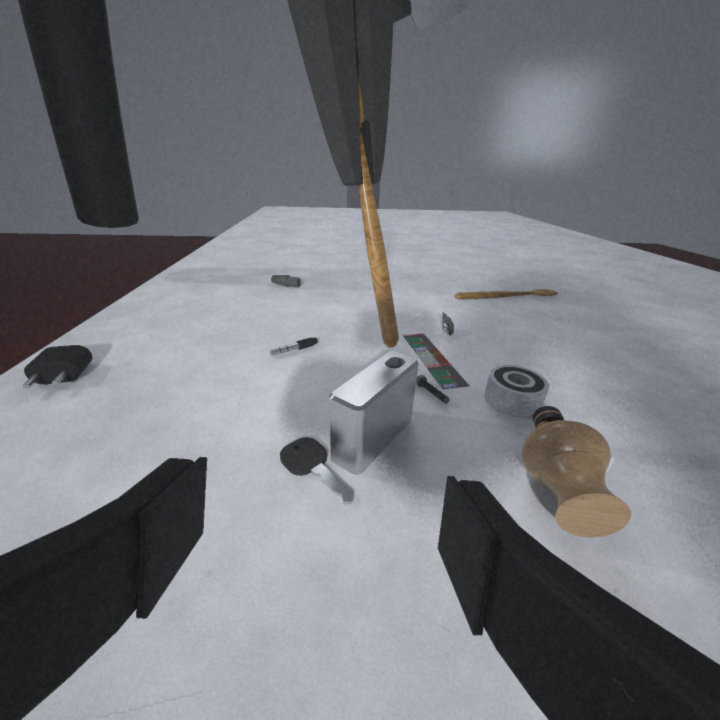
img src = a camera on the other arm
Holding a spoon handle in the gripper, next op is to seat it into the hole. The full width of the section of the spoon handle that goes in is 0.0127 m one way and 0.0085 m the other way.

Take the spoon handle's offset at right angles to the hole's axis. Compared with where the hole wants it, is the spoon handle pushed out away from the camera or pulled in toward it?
Pushed out

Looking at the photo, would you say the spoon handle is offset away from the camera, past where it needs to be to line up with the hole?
Yes

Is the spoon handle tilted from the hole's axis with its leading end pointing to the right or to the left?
Right

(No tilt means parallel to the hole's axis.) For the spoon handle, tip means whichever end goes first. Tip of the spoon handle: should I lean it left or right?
Left.

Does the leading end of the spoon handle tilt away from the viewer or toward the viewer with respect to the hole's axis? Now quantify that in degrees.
Toward, 7.7 degrees

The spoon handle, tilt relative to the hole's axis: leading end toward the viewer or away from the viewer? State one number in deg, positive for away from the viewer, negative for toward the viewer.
-7.7
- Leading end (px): (392, 345)
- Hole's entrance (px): (395, 362)
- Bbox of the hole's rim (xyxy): [384, 357, 405, 368]
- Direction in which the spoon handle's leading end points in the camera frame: [0.19, 0.92, 0.35]
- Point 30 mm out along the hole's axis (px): (398, 321)
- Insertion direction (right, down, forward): [-0.03, 0.87, 0.50]
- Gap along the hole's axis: 10.8 mm
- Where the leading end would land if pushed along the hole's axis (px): (390, 359)
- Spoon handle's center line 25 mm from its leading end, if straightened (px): (395, 310)
